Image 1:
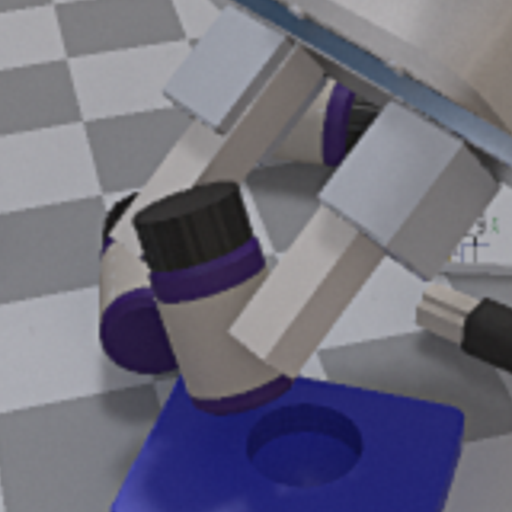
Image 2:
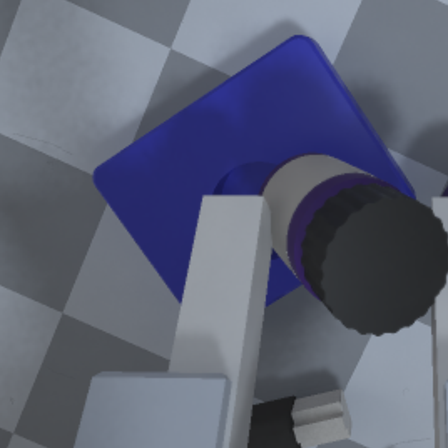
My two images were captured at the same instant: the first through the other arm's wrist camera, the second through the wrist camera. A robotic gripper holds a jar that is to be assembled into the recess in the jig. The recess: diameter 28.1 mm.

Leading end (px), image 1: x=248, y=392
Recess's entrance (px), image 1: x=304, y=444
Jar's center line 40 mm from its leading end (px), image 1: x=196, y=237
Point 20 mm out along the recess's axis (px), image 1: x=302, y=383
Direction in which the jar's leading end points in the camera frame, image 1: [0.25, 0.87, 0.42]
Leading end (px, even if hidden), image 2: x=307, y=203
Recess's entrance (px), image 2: x=260, y=211
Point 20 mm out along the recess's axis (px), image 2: x=240, y=233
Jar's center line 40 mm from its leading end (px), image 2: x=369, y=251
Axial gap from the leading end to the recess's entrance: 10 mm
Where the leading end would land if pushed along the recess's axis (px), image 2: x=312, y=194
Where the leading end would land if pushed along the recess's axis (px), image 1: x=250, y=421
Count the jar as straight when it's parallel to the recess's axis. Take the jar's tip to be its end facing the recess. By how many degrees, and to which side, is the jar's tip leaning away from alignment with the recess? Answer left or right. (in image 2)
26 degrees, left
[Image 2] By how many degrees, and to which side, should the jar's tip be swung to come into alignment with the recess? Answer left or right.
26 degrees, right
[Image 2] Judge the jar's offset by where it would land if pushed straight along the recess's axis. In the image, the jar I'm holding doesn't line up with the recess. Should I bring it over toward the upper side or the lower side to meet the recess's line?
lower
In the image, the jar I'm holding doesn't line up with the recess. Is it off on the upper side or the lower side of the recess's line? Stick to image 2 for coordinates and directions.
upper
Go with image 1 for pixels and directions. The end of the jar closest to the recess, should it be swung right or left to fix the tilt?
It should be swung left.
